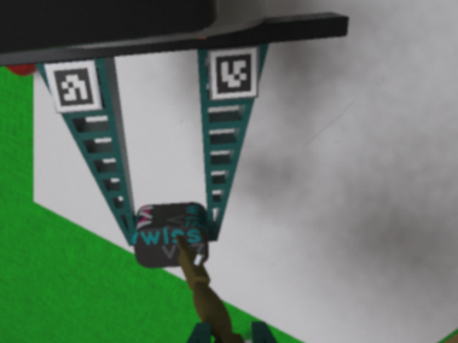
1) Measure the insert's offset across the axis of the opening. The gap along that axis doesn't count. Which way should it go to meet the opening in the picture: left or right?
Right
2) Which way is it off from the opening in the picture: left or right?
Left
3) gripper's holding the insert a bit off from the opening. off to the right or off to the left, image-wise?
to the left
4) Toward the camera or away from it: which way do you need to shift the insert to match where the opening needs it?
Away
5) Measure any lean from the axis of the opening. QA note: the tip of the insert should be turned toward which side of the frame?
Right
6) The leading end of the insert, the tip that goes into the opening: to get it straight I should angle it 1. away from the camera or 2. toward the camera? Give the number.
2
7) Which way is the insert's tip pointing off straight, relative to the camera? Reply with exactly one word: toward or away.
away
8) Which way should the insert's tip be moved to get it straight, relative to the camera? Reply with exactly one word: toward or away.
toward
